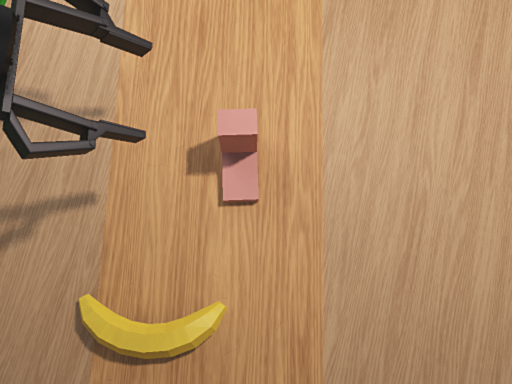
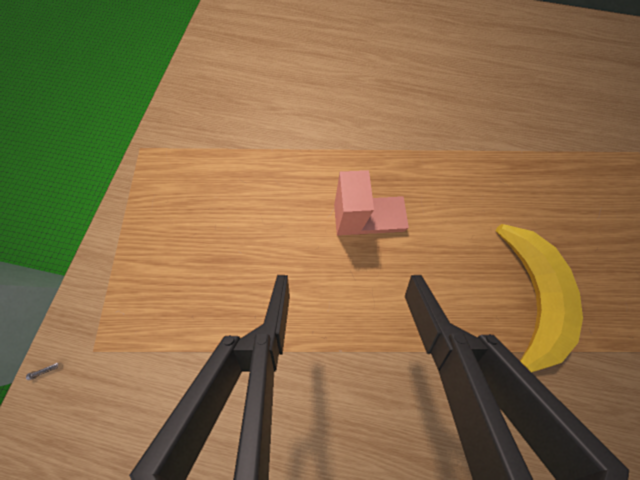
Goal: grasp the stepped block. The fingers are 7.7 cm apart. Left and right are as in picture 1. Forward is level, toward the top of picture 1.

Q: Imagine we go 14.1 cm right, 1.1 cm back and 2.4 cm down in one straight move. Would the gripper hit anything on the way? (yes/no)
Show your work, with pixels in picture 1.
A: Path of the gripper's tip: [144, 92] to [297, 114]
Height above the table: 10.4 cm to 8.0 cm
Nothing is in the way.
Answer: no
